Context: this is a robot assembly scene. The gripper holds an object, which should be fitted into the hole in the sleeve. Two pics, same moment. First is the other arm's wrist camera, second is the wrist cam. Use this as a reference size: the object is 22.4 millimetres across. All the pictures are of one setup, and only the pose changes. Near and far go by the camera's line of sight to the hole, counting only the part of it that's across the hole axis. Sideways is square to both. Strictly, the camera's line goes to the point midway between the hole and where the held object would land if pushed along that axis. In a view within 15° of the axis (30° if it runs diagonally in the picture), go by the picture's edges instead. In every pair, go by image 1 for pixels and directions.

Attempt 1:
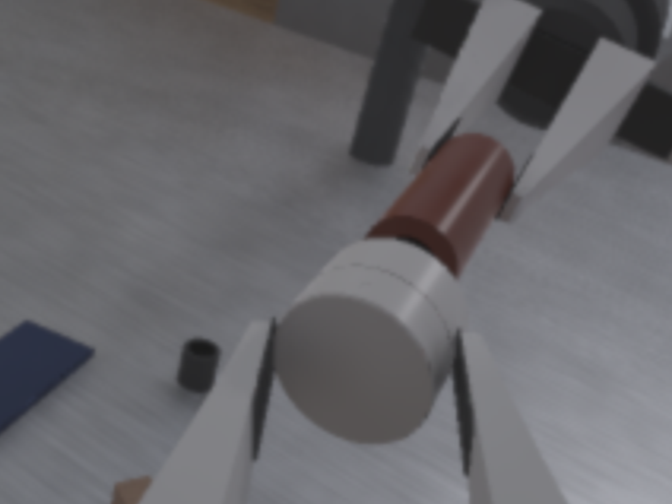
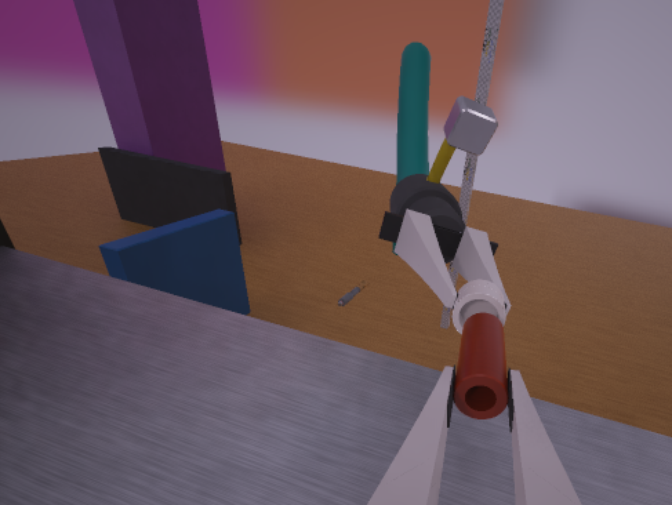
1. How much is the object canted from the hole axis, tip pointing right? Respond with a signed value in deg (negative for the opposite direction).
0
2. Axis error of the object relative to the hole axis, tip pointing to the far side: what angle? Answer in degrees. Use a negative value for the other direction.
0
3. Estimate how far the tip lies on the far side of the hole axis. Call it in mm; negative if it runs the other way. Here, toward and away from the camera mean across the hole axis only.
0
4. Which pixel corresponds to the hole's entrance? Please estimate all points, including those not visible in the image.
(392, 308)

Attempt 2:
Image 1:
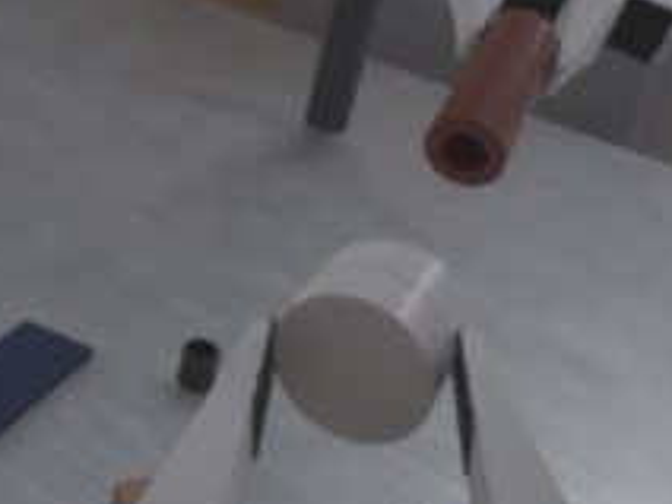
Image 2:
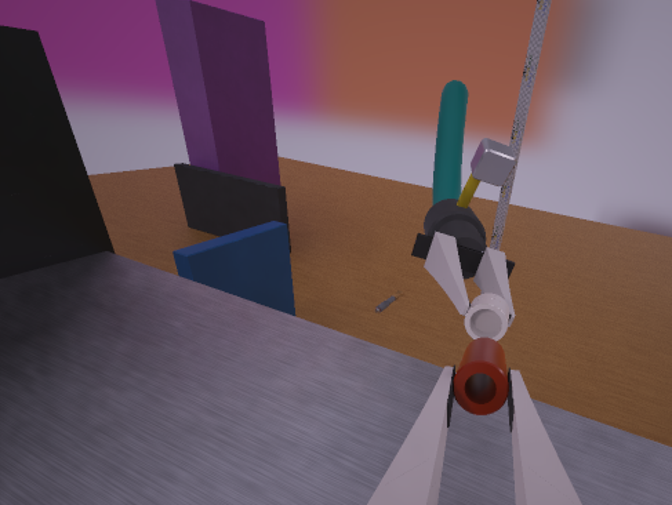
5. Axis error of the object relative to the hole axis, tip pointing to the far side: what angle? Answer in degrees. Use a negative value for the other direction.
+16
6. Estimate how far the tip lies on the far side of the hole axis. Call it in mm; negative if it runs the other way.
-8
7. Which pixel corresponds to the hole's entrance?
(392, 308)

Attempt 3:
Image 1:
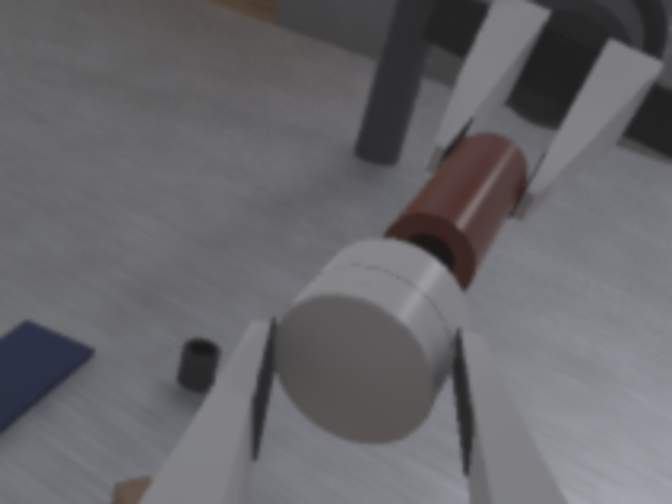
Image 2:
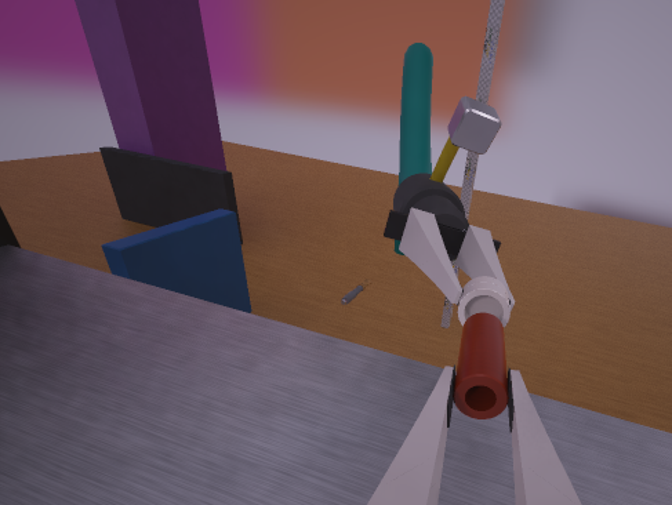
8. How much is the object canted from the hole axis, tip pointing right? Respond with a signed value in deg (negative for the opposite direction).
0
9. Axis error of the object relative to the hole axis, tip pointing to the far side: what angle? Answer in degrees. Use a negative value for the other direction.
0
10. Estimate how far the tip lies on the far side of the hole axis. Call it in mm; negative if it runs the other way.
0
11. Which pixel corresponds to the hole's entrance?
(392, 308)

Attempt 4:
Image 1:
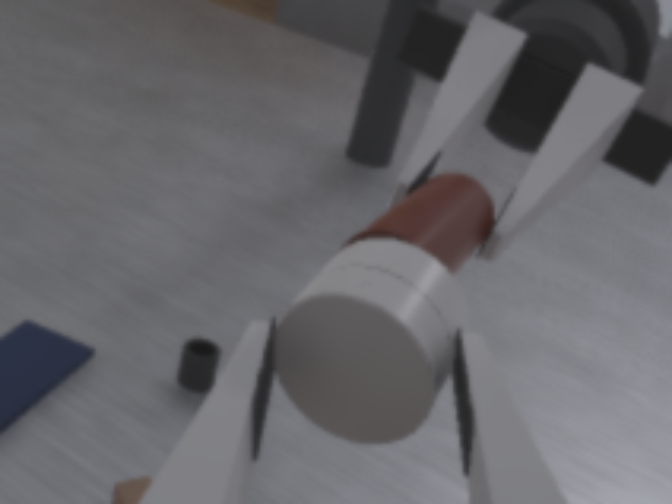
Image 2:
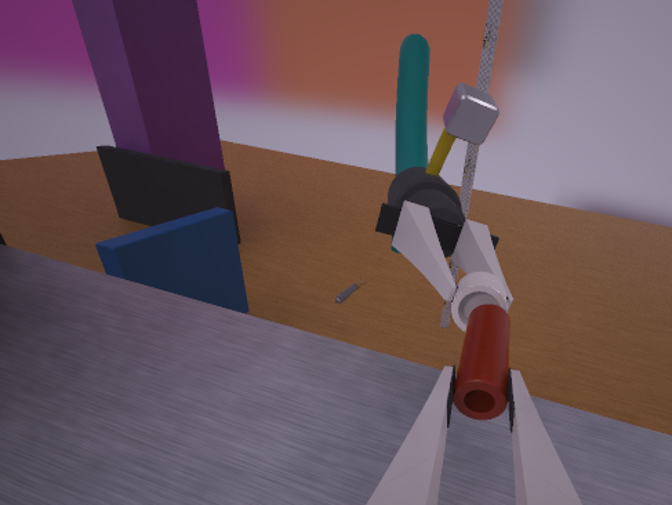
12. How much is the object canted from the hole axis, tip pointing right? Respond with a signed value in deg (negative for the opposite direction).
-4
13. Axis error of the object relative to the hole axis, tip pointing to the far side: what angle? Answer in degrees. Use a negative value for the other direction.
-7
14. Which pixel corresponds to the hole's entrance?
(392, 308)

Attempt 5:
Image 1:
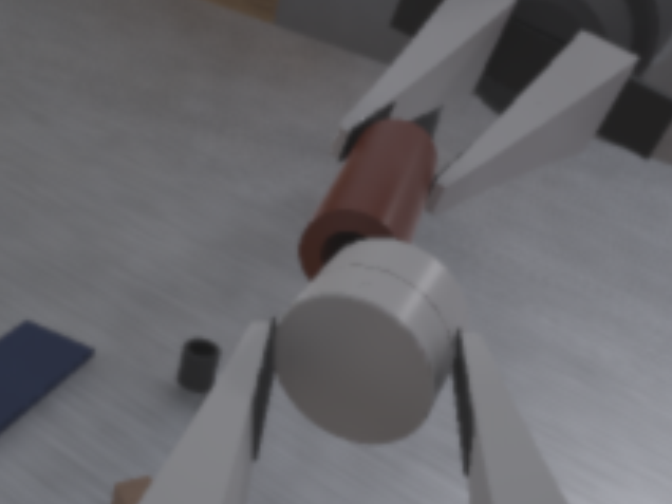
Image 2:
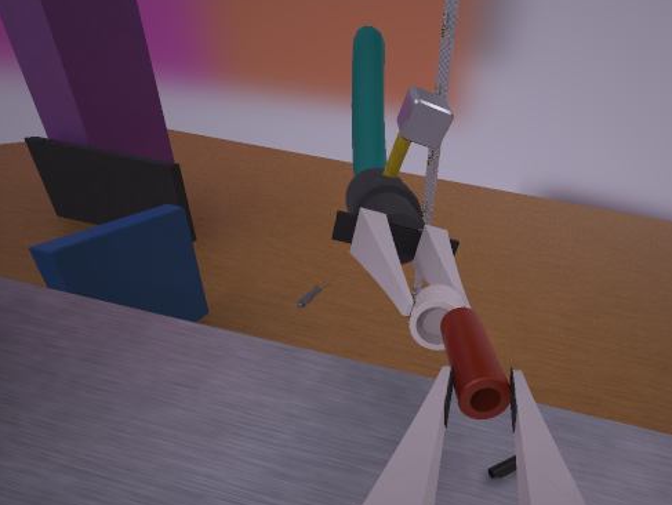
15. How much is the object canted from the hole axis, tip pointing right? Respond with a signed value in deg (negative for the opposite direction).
+8
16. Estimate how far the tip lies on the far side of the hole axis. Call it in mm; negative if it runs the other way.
0
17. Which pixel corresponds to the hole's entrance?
(392, 308)
